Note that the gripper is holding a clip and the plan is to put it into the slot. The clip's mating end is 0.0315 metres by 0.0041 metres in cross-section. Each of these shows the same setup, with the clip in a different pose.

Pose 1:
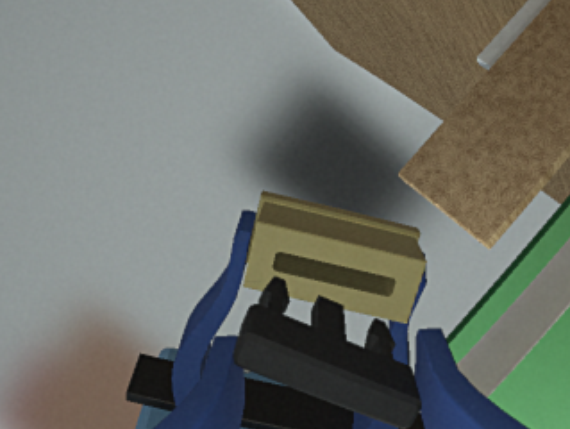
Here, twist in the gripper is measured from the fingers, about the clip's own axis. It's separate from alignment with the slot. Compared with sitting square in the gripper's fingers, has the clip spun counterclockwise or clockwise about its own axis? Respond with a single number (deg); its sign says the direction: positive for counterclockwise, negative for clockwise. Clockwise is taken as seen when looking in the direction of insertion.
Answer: -26
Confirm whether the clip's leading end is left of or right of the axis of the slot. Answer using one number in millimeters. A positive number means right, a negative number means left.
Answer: -2.2
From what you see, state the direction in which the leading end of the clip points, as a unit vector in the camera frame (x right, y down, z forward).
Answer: [-0.04, -0.36, 0.93]
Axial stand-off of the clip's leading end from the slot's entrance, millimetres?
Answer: 23.6 mm

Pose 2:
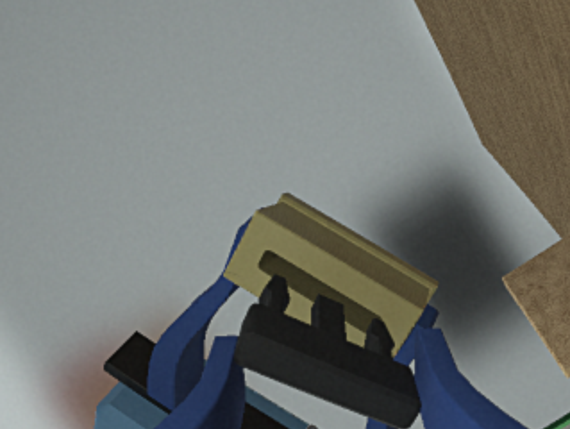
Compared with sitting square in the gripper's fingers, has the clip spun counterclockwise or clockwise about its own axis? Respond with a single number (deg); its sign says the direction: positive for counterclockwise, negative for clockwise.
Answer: -27
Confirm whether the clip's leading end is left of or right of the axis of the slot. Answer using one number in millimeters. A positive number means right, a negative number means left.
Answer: 2.9
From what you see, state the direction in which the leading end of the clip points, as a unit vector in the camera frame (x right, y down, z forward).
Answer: [-0.05, -0.37, 0.93]
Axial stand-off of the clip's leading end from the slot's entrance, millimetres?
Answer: 4.7 mm
